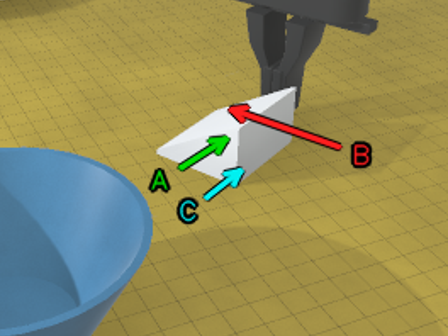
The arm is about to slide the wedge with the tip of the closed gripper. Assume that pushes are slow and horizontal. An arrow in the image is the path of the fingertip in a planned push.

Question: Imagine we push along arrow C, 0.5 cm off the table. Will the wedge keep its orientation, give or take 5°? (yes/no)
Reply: no
